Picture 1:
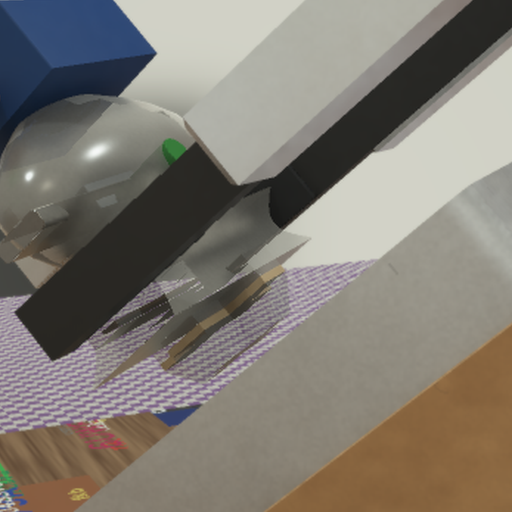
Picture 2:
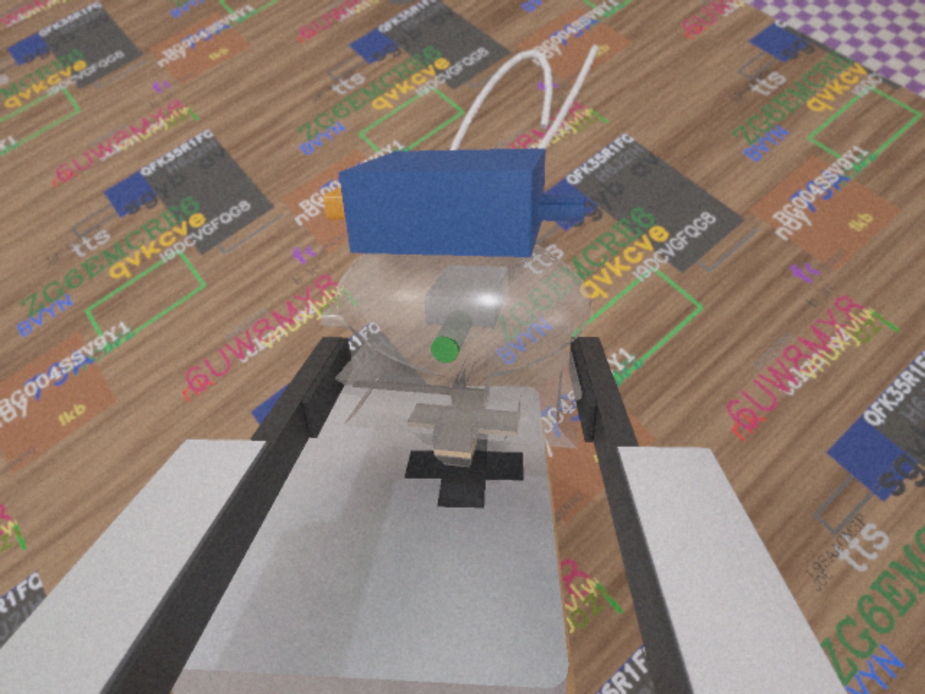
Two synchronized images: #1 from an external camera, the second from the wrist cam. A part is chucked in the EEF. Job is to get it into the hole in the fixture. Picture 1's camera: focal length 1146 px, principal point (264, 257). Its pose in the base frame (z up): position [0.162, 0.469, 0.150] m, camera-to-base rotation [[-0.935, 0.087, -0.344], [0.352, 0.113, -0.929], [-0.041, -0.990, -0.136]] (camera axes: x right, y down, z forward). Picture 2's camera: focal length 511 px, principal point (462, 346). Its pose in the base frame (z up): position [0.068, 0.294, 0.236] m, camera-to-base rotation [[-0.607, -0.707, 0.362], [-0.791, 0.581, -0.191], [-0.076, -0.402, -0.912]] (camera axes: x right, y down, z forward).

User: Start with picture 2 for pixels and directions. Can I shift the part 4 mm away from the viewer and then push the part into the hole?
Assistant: Not yet. That move goes the wrong way. Turn the part 8° anticlockwise, as seen from its tail end. Shift the part 4 mm toward the viewer. Then push it straight in.
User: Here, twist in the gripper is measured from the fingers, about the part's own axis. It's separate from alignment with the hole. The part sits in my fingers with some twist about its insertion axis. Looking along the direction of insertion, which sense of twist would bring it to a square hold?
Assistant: Counterclockwise
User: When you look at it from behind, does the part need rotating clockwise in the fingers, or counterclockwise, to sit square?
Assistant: counterclockwise
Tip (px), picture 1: (246, 348)
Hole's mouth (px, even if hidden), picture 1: (277, 356)
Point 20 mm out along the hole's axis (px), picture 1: (206, 267)
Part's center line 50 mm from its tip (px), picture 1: (72, 133)
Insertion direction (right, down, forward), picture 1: [0.63, 0.77, -0.10]
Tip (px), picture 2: (465, 441)
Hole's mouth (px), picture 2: (464, 464)
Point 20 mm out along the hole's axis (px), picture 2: (461, 398)
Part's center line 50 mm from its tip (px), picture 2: (456, 251)
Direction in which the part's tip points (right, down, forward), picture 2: [0.04, 0.89, 0.46]
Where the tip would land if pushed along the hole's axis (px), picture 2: (466, 455)
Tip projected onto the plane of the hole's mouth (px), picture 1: (262, 368)
